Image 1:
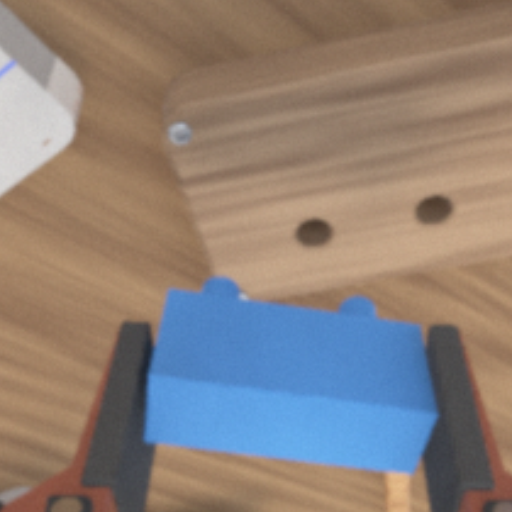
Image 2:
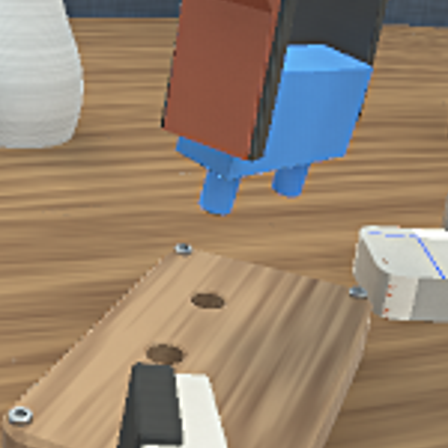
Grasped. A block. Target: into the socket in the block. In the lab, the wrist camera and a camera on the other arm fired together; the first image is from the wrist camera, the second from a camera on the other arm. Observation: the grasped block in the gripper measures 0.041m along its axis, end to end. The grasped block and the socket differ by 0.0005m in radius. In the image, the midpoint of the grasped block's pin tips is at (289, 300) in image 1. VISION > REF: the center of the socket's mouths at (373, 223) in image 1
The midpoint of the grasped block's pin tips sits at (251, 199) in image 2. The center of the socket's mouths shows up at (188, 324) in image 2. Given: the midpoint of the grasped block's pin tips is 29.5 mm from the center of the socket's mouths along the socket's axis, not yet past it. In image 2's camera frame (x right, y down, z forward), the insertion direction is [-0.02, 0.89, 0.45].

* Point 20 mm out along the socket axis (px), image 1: (384, 275)
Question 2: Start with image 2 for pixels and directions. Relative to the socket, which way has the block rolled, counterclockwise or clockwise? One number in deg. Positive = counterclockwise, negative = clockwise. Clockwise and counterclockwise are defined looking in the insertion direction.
-22
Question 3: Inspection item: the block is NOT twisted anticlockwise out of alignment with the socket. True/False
True
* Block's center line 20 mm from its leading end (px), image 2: (272, 132)
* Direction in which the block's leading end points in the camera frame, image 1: [0.00, -0.61, 0.79]
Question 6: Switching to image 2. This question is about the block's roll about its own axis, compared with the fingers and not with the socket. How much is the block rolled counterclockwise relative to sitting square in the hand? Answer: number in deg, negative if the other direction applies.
-10
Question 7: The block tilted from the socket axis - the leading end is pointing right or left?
Left
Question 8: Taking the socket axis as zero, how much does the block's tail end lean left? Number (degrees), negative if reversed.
-10
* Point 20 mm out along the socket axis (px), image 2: (195, 257)
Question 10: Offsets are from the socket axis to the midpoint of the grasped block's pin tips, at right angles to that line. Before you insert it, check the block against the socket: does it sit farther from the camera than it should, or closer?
Farther
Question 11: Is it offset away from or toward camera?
Away
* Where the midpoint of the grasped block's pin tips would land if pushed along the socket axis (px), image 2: (239, 295)
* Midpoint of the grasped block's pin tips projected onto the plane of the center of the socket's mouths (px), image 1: (282, 219)
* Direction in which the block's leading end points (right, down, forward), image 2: [-0.18, 0.85, 0.49]
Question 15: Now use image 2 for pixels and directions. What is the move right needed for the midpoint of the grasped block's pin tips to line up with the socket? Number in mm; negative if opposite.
-13.1
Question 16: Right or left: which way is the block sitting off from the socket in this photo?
right
